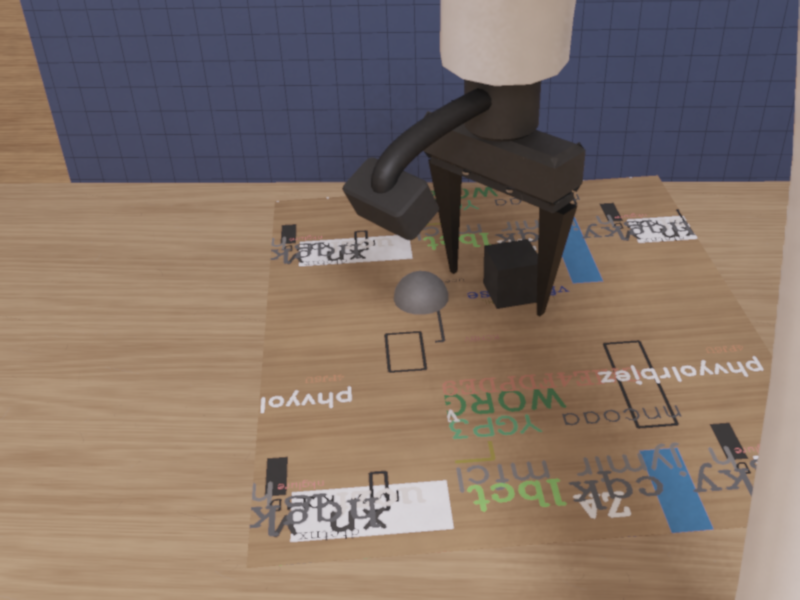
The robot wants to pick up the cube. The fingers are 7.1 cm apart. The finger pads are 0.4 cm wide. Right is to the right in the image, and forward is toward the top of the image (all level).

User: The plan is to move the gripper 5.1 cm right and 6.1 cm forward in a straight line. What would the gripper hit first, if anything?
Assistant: Nothing
